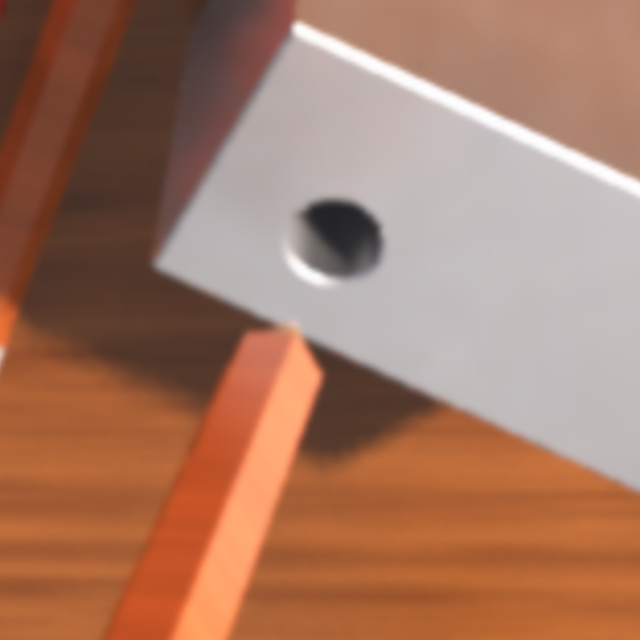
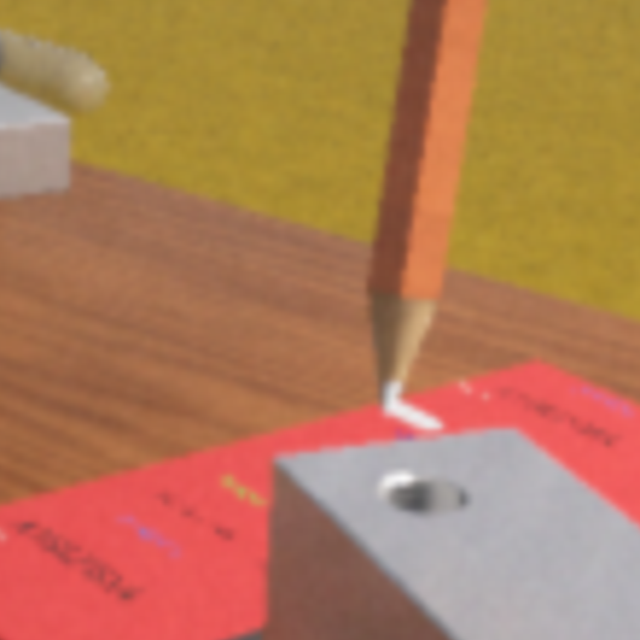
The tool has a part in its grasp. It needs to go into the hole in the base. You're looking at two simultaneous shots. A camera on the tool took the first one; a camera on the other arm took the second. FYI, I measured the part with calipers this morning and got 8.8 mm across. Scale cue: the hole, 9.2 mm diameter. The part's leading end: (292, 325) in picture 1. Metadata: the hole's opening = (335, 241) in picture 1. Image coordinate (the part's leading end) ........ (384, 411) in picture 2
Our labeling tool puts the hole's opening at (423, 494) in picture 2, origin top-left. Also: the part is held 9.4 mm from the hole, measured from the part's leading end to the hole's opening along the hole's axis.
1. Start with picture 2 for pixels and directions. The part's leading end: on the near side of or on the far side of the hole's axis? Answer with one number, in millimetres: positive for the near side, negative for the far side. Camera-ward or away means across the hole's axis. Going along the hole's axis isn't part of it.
+0.7
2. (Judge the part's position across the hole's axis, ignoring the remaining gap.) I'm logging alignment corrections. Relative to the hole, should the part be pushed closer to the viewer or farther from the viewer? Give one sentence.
It should be pushed farther from the viewer.
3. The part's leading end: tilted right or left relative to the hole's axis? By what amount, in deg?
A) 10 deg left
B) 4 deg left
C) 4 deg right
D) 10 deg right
B
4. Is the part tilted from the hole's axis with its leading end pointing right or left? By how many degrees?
4 deg left
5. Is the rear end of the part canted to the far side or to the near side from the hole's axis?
far side
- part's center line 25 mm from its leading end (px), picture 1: (251, 425)
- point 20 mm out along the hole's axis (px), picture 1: (327, 365)
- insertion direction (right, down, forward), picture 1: [0.17, -0.48, 0.86]
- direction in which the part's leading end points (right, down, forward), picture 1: [0.27, -0.23, 0.93]
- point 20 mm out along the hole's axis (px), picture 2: (439, 318)
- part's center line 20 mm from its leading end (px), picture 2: (414, 220)
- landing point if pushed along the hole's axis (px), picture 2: (378, 493)
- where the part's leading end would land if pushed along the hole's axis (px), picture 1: (296, 269)
